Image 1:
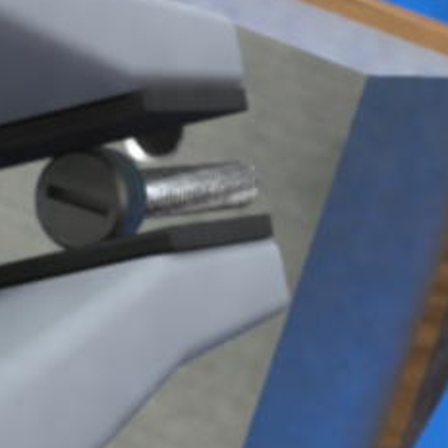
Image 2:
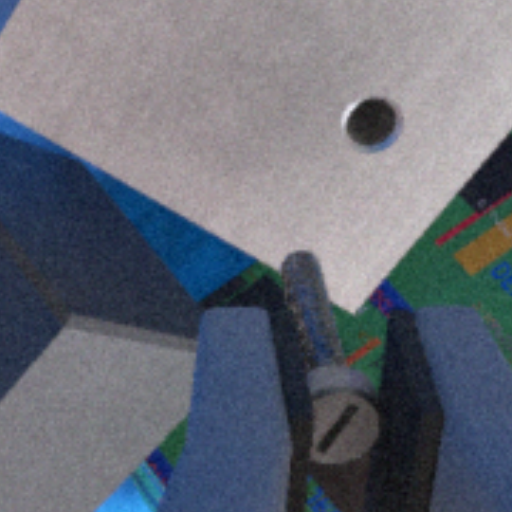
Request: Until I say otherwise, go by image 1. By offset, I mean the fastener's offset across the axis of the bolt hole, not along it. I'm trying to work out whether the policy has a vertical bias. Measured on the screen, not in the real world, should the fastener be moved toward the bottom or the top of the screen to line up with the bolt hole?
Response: Top
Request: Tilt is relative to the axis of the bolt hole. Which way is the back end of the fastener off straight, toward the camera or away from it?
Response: Away from the camera, by 2°.
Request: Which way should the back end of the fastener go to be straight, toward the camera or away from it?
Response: Toward the camera, by 2°.
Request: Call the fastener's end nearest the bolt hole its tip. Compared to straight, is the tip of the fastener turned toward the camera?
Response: Yes
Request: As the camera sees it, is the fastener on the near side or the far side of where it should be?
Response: the near side
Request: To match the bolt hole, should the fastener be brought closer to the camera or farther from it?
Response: Farther
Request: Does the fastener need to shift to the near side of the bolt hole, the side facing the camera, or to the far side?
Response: far
